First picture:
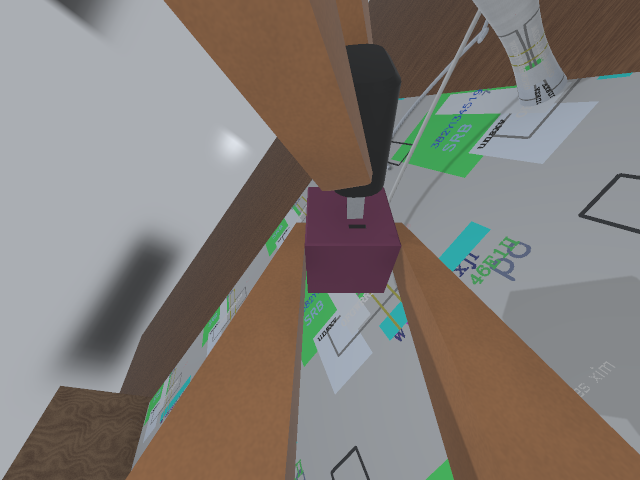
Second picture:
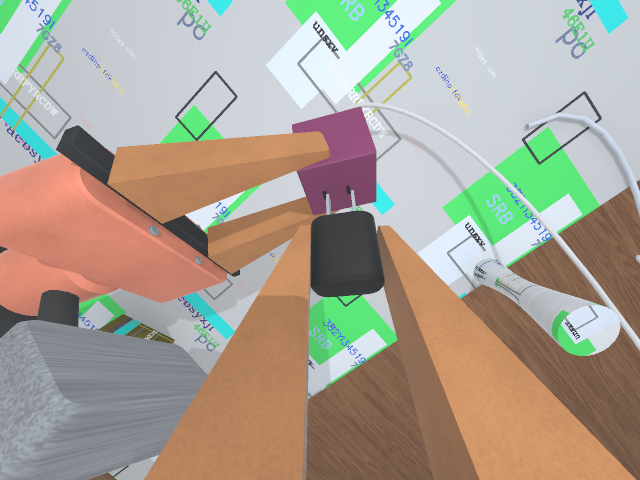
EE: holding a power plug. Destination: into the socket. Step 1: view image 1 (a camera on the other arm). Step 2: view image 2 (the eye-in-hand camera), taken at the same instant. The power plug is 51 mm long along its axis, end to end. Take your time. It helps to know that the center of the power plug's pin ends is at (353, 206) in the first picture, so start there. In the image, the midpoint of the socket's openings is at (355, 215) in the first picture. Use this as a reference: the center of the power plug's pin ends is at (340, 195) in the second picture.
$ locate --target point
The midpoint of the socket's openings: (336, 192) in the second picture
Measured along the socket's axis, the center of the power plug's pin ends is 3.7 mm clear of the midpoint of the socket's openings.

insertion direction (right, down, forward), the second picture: [-0.12, -0.85, 0.51]
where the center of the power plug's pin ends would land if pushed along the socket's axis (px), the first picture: (352, 213)

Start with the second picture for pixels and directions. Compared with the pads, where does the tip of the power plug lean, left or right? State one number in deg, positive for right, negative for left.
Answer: 0
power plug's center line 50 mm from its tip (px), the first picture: (359, 68)

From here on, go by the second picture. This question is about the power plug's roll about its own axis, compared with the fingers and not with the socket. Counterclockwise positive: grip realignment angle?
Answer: -12°

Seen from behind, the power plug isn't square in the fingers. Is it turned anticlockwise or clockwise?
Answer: anticlockwise
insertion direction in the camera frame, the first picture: [0.00, 0.67, 0.74]

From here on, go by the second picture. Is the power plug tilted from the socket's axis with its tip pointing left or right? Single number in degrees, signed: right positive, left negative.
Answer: 5

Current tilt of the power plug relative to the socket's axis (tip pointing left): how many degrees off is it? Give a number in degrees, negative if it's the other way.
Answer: -5

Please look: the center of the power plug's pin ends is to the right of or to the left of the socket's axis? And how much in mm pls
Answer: right, 2 mm

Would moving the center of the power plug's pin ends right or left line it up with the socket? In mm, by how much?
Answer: left, 2 mm
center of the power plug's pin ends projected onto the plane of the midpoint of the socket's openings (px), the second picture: (339, 190)

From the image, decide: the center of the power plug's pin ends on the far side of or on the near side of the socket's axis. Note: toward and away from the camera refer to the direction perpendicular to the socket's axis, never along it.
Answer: near side
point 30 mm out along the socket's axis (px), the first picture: (365, 148)

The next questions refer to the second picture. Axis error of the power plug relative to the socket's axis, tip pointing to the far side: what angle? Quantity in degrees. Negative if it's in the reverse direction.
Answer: 4

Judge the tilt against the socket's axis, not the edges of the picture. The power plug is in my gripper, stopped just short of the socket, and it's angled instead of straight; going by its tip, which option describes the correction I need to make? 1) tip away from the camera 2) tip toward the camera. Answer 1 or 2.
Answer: 2

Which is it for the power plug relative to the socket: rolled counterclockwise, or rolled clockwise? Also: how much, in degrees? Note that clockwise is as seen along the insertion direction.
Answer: 0 deg
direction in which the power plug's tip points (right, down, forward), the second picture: [-0.01, -0.83, 0.56]
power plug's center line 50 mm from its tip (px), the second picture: (347, 285)

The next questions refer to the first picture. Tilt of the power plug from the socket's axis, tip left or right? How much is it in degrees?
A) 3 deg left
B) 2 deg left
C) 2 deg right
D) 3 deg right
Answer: D
